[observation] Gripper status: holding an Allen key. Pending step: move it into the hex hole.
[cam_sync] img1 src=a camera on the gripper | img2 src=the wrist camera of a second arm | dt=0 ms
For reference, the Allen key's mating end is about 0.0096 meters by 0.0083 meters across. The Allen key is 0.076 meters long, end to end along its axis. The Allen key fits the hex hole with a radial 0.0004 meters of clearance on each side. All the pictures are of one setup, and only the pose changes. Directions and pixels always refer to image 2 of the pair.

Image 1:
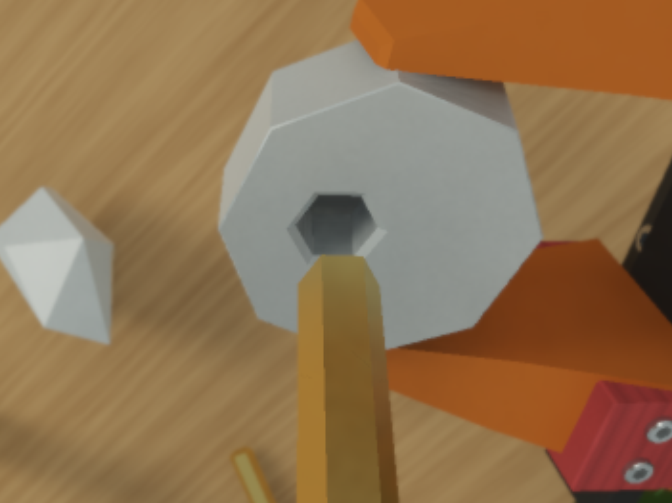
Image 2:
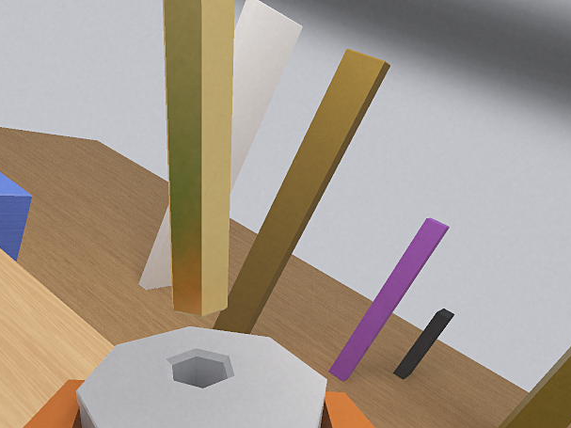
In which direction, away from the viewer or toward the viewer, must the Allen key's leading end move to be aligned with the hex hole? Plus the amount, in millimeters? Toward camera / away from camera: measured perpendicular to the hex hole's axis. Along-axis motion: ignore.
0 mm
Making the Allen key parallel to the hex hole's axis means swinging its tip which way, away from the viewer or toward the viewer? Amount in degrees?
0°
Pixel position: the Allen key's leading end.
(198, 305)
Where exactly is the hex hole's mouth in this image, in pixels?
(199, 367)
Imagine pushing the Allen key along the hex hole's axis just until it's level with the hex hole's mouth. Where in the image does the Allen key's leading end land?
(199, 367)

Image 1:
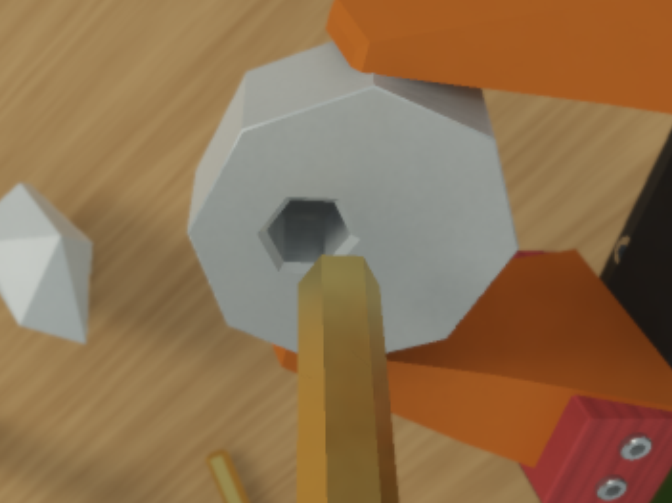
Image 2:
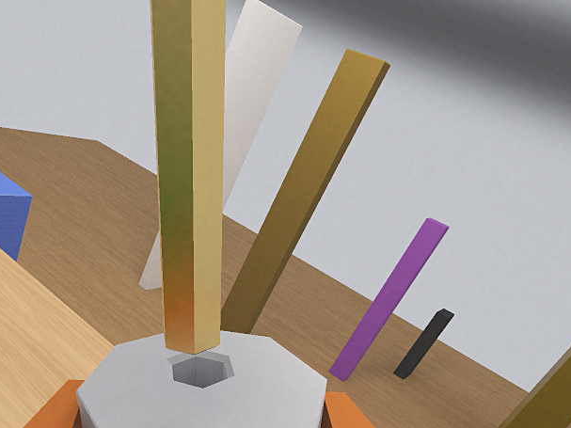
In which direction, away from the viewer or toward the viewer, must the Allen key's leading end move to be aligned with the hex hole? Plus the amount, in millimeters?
4 mm away
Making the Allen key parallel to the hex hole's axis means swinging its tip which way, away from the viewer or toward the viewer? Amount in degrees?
0°
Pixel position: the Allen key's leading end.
(191, 341)
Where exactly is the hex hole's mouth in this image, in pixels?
(199, 367)
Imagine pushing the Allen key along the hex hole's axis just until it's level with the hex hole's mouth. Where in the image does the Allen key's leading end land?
(191, 379)

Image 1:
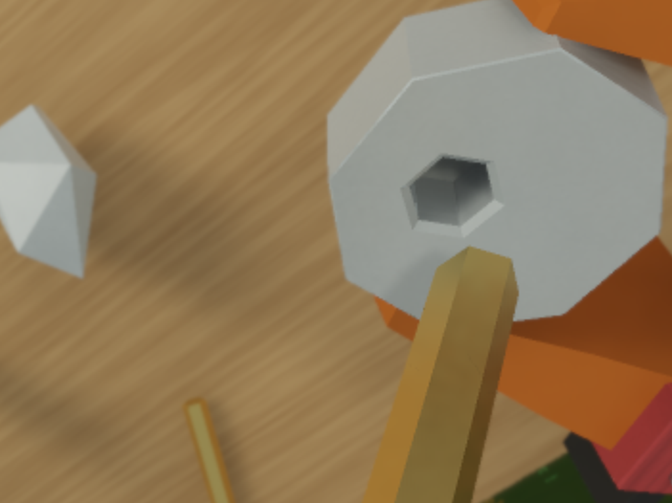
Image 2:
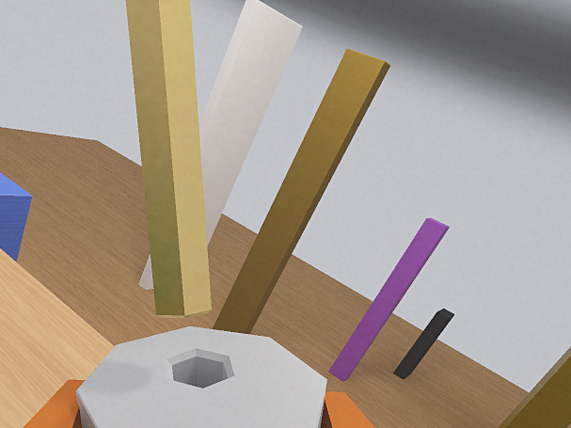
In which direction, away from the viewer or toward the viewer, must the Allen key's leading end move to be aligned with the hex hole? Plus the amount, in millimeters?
3 mm away
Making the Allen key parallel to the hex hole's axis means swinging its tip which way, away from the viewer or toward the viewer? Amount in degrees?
14° away
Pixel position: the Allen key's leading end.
(183, 312)
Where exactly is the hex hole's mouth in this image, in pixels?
(199, 367)
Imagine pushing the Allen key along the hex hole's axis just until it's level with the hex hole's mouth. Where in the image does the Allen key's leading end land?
(184, 377)

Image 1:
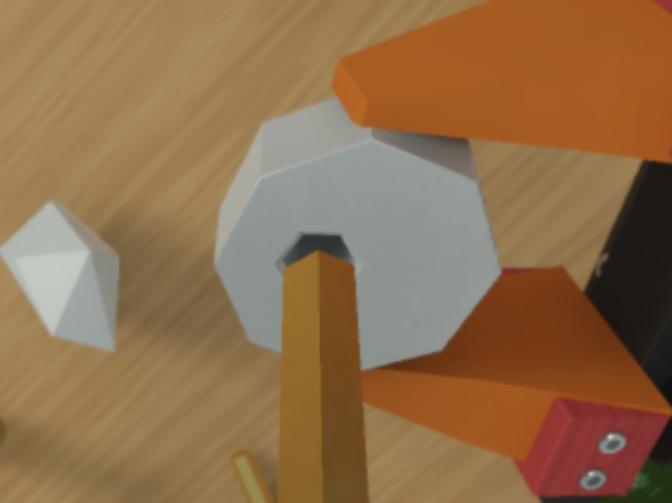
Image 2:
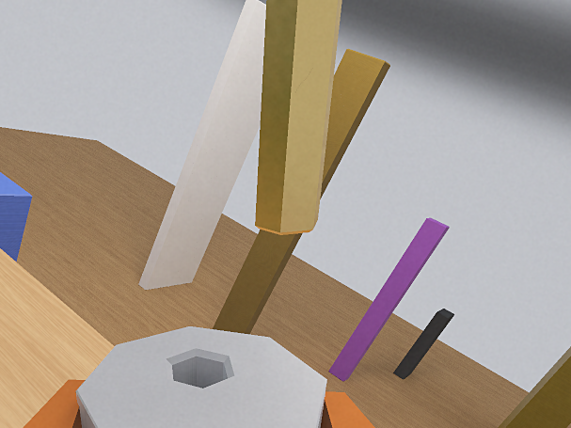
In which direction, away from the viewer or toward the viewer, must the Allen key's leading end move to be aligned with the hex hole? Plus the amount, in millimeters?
4 mm toward
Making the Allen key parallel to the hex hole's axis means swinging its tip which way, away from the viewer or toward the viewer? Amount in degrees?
0°
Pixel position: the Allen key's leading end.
(286, 226)
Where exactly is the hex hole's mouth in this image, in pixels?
(199, 367)
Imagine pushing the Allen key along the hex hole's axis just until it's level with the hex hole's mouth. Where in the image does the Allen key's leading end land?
(275, 359)

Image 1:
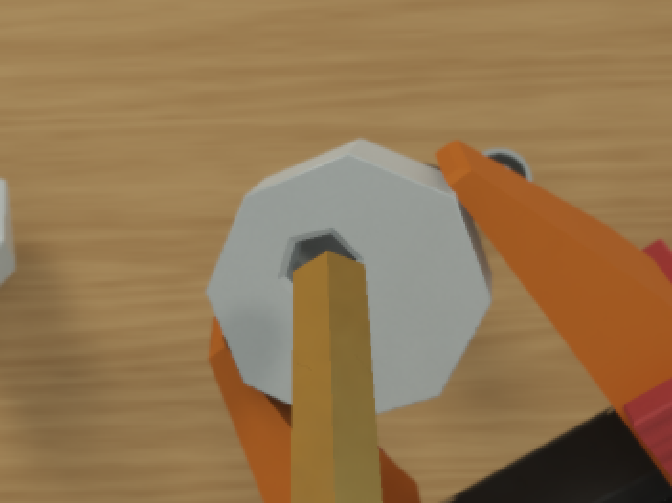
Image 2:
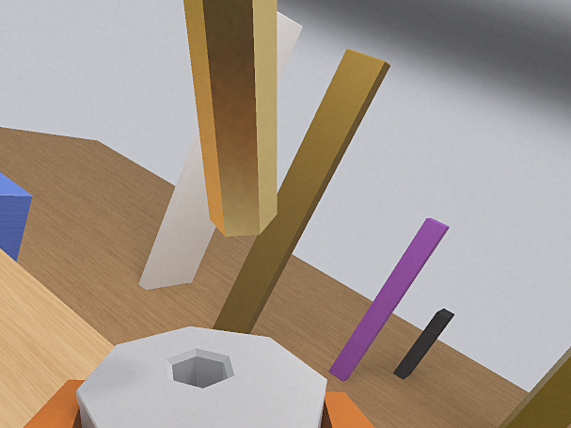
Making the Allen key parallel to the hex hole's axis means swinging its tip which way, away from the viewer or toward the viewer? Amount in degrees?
22° toward
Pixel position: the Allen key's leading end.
(243, 219)
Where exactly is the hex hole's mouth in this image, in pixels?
(199, 367)
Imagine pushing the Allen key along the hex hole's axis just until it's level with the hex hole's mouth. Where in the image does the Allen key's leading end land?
(237, 365)

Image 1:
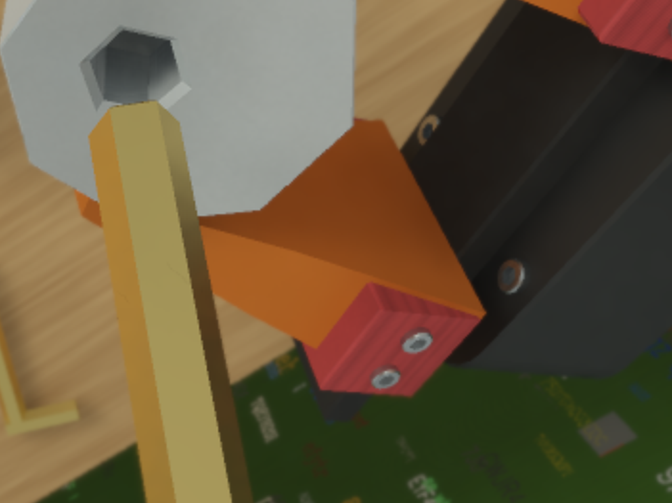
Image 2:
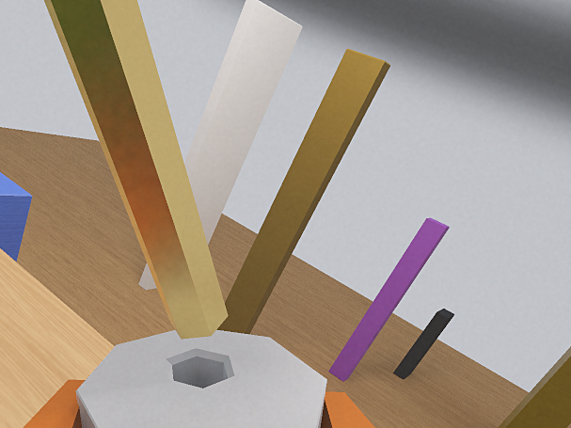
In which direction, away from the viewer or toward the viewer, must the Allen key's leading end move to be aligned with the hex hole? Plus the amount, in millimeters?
0 mm
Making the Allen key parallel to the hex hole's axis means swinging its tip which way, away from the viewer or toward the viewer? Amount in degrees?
16° toward
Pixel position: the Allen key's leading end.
(199, 321)
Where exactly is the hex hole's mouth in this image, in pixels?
(199, 367)
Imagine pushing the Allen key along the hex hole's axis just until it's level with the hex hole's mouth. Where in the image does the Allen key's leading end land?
(199, 366)
